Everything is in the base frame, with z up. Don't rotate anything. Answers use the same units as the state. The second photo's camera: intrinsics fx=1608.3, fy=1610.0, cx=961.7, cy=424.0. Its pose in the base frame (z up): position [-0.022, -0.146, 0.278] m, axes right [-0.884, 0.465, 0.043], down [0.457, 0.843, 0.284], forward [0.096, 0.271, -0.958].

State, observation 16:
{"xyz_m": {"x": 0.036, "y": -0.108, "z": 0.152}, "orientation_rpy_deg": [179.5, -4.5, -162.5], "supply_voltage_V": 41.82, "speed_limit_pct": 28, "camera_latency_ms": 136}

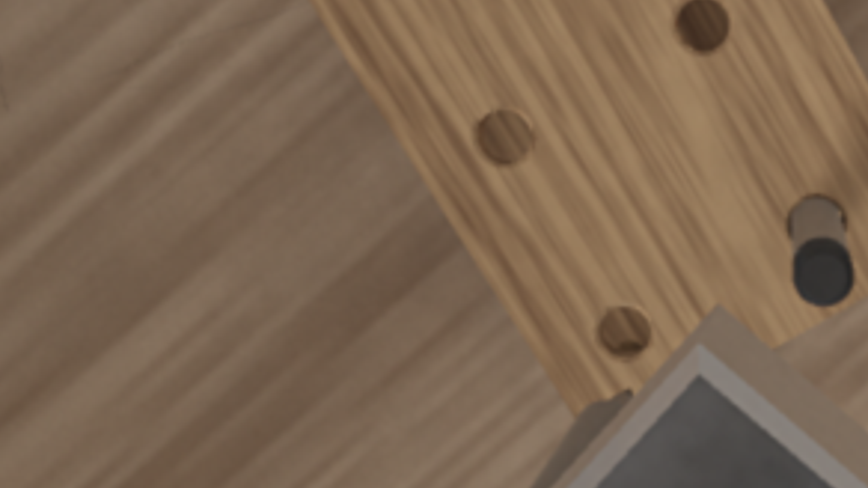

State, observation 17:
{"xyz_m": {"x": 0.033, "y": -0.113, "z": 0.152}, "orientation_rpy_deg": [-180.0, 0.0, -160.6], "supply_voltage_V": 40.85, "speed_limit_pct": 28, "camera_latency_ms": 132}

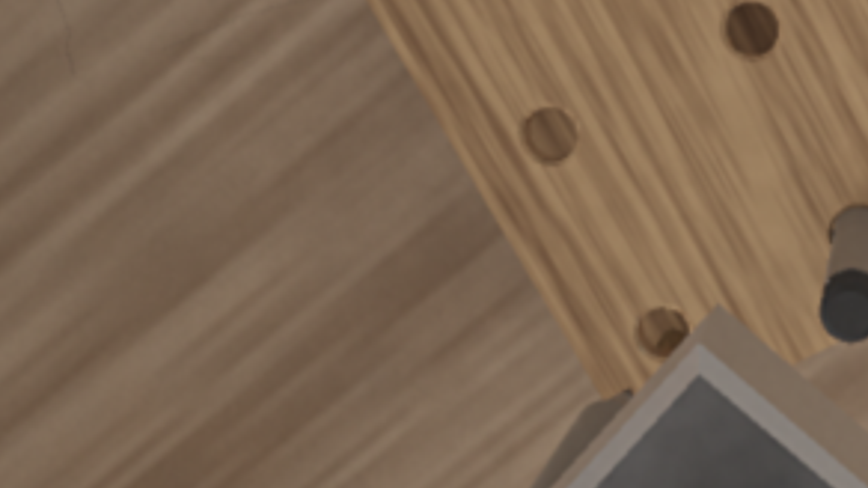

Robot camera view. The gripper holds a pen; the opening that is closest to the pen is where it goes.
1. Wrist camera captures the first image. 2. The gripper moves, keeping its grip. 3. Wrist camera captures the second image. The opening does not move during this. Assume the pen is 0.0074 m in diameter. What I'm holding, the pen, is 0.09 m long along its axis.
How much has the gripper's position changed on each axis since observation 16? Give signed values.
{"x": -0.003, "y": -0.005, "z": 0.000}

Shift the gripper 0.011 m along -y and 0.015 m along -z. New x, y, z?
{"x": 0.033, "y": -0.124, "z": 0.137}
